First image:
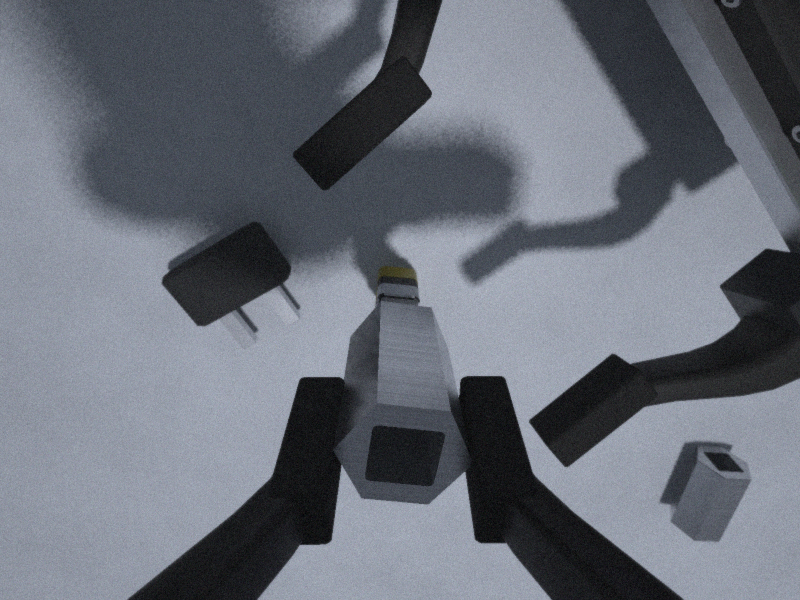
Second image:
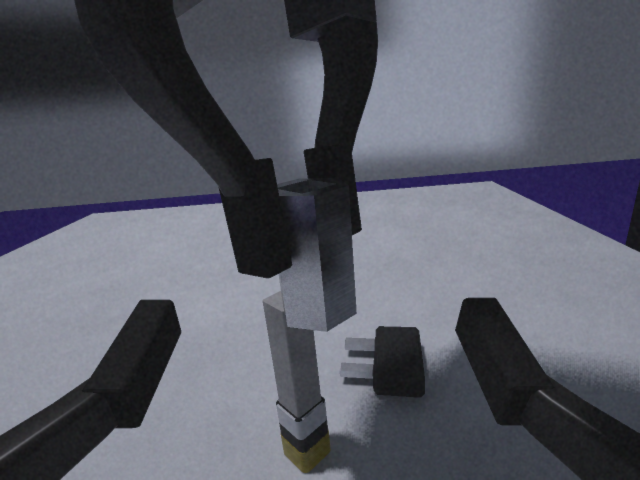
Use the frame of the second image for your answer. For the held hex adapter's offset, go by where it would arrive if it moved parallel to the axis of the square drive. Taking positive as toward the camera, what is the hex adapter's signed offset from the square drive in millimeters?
+11 mm
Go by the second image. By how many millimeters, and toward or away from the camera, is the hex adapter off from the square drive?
11 mm toward the camera.
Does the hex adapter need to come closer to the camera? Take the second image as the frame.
No.
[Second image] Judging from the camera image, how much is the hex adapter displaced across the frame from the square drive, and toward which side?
11 mm toward the right
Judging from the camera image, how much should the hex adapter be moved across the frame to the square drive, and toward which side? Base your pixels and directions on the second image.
11 mm toward the left
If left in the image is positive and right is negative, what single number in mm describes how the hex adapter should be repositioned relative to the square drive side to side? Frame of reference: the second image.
+11 mm
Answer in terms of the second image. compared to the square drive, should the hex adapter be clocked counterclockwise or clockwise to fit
counterclockwise
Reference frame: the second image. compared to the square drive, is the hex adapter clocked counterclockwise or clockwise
clockwise
